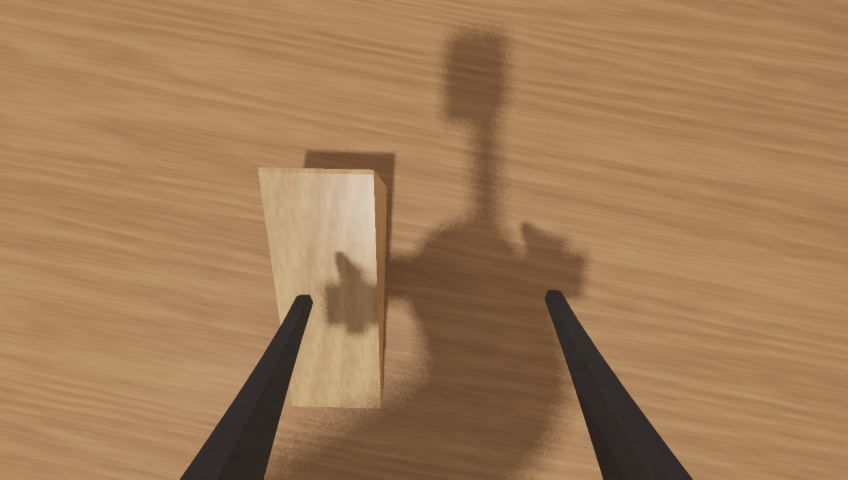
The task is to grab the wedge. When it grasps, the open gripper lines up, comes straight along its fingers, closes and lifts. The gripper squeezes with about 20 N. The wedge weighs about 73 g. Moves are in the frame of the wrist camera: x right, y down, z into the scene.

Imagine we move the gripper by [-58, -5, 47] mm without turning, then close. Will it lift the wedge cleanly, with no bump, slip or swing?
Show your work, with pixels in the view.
Open fingertips: [234, 270] and [394, 267]
Their height above the table: 11 mm
Way in: clear.
The fingers overlap it by 18 mm from their tips.
Width at the pads: 48 mm
Once gripped, the pads press on it head-on.
Weight: about 73 g
Center of mass: [333, 266]
The pads can hold that.
Answer: Yes.

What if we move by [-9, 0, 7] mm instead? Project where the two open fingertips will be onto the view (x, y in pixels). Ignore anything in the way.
[296, 294] and [514, 290]
